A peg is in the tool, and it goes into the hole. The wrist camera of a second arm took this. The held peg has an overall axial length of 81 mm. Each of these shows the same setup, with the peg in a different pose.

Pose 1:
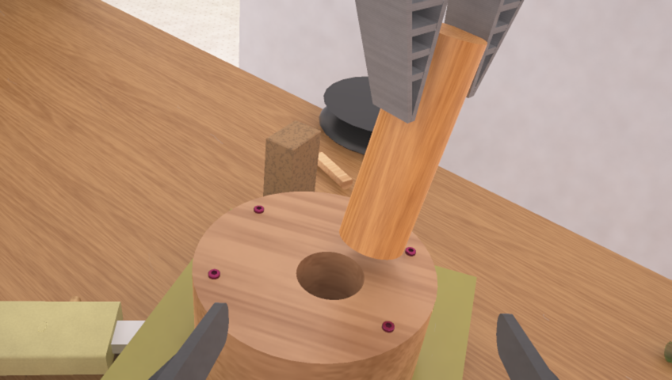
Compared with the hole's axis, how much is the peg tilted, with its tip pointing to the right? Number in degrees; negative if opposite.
-9
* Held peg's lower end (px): [371, 239]
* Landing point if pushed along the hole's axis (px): [367, 261]
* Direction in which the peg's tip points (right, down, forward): [-0.28, 0.86, 0.43]

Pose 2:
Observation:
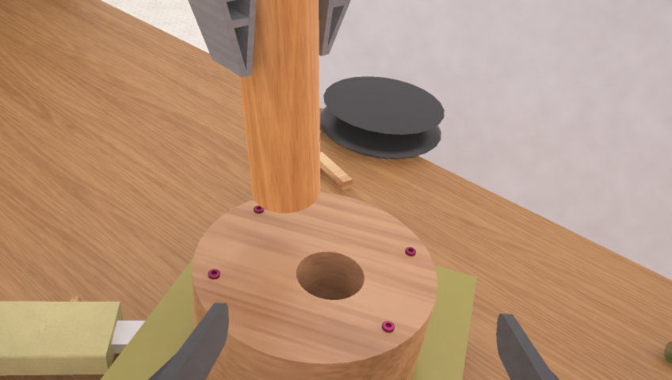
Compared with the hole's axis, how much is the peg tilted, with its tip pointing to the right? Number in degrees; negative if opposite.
6
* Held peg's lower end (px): [286, 189]
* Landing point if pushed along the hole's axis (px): [282, 236]
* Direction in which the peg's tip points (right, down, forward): [-0.01, 0.75, 0.67]

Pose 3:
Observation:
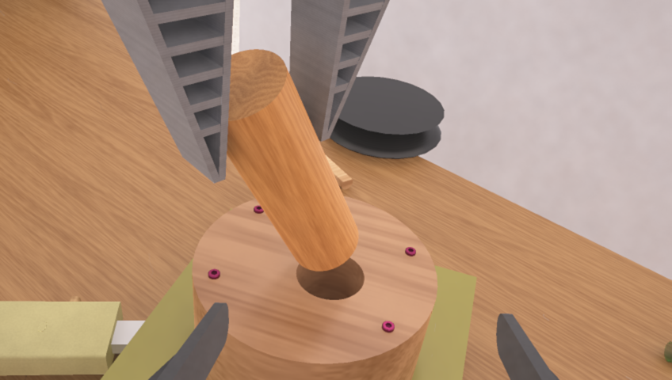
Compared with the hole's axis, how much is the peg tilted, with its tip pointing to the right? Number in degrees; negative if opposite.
19
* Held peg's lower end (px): [324, 239]
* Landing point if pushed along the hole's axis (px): [321, 267]
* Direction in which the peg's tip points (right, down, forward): [0.25, 0.56, 0.79]

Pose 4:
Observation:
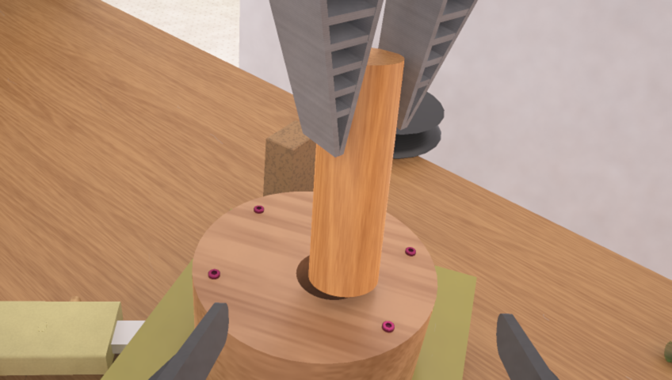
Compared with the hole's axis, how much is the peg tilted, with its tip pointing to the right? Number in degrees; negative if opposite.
3
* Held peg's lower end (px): [343, 276]
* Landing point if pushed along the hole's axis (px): [342, 283]
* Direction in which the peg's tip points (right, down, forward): [-0.07, 0.90, 0.43]

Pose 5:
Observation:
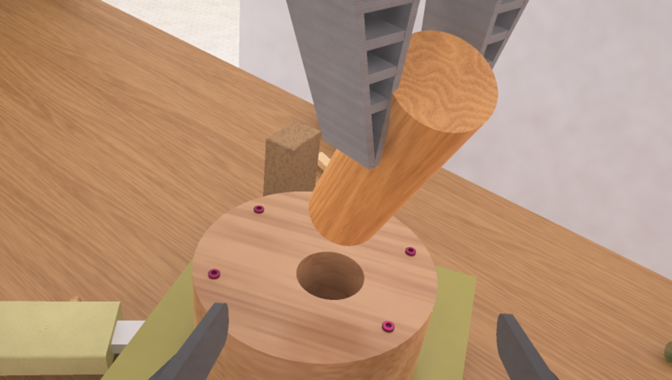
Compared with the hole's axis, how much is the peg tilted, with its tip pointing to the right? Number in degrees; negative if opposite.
-12
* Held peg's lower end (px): [345, 209]
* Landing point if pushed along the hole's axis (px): [334, 281]
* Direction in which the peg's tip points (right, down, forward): [-0.24, 0.37, 0.89]

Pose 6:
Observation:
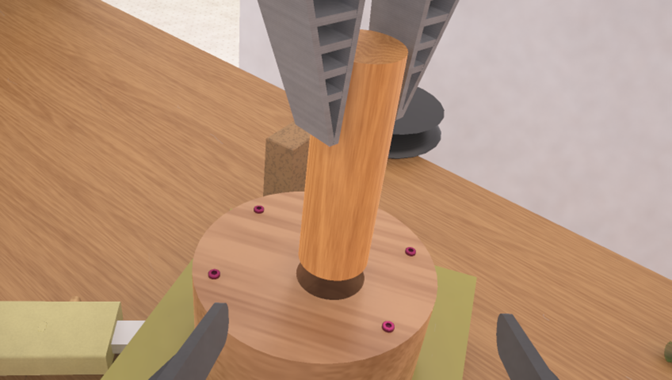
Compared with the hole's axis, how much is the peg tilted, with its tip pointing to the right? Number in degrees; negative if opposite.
0
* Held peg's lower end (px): [333, 255]
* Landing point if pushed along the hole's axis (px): [330, 274]
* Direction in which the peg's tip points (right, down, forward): [-0.11, 0.81, 0.58]

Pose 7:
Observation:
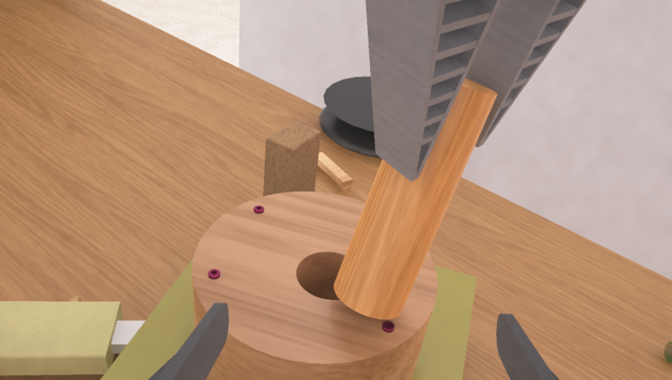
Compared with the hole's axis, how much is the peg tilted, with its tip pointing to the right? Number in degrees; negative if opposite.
-11
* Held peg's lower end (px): [367, 296]
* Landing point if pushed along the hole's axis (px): [366, 305]
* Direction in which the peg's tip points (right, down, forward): [-0.32, 0.88, 0.34]

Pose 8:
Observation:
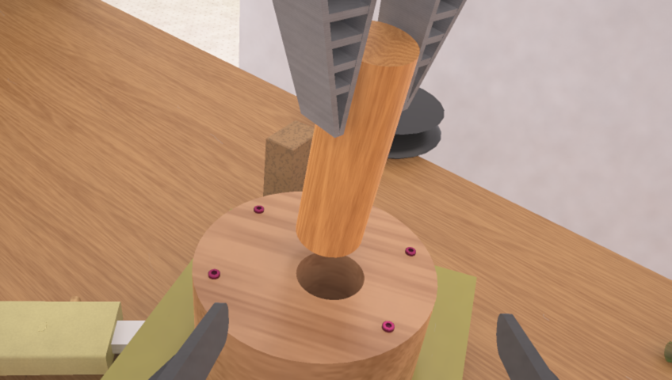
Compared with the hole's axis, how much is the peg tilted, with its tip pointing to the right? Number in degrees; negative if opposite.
-4
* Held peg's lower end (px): [329, 231]
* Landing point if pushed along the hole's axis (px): [326, 254]
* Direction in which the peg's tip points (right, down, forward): [-0.17, 0.72, 0.68]
